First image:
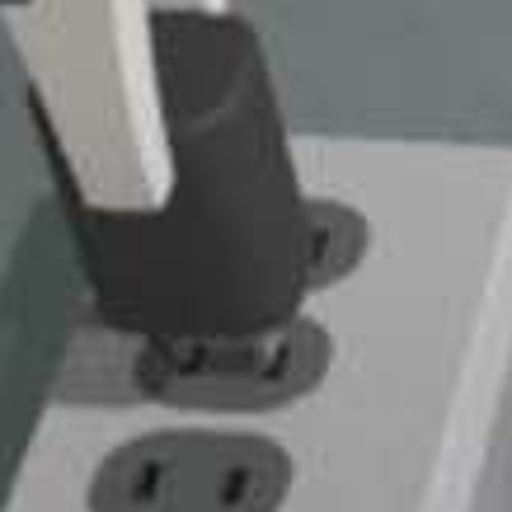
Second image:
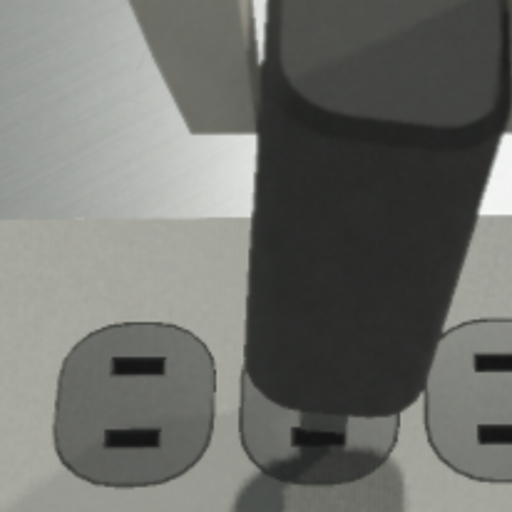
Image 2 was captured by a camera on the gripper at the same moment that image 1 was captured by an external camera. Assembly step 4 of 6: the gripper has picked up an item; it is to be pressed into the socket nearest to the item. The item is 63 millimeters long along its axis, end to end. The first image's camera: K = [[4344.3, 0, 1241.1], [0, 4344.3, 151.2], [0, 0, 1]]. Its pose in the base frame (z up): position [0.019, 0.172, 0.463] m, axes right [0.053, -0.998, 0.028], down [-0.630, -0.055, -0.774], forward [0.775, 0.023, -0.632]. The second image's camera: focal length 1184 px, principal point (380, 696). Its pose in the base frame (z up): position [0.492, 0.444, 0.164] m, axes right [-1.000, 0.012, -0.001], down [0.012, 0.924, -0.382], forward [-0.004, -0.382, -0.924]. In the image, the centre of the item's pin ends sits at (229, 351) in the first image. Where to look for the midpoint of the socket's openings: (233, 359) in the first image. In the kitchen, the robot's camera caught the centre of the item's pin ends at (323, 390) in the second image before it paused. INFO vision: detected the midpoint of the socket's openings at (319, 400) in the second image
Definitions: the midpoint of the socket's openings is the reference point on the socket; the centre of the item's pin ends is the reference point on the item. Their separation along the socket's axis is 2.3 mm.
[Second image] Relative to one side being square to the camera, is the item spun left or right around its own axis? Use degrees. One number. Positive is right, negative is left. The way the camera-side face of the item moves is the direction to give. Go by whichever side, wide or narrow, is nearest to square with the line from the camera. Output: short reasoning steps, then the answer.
Across its tip, its midline runs from (302, 388) to (345, 392)
Square to the camera, that would run from (302, 386) to (345, 394)
So it's rolled about 8° right
=> +8
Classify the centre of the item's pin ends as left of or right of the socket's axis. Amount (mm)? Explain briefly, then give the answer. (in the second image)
Tip at (323, 390), socket at (319, 400)
Gap along the axis ≈ 2.3 mm
Pushed straight in, it lands at (324, 400)
Its miss has a component of 5.0 px right
Scale that way ≈ 6.82 px/mm
Offset = 5.0 / 6.82 = 0.7 mm
=> 0.7 mm right
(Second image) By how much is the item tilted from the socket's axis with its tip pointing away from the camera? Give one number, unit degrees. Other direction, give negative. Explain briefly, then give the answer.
Tip at (323, 390)
50 mm back along its center line: (373, 115)
If it were straight, that would be at (302, 96)
The difference has a component of 19.1 px closer to the camera
At about 7.0 px/mm, that's 19.1 / 7.0 = 2.7 mm
Its top leans asin(2.7 / 50) = 3° that way, so its tip points farther from the camera
=> +3
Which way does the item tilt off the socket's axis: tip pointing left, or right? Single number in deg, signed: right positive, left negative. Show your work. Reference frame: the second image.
Tip at (323, 390)
50 mm back along its center line: (373, 115)
If it were straight, that would be at (302, 96)
The difference has a component of 68.7 px right
At about 9.46 px/mm, that's 68.7 / 9.46 = 7.3 mm
Its top leans asin(7.3 / 50) = 8° that way, so its tip points left
=> -8
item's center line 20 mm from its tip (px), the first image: (203, 264)
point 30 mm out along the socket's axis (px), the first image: (209, 207)
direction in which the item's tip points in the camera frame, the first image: [0.02, 0.67, 0.74]
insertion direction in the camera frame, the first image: [-0.03, 0.77, 0.63]
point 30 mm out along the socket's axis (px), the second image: (307, 250)
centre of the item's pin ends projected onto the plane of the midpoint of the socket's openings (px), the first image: (231, 363)
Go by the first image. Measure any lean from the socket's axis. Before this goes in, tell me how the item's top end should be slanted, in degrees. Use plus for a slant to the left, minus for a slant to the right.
-5°
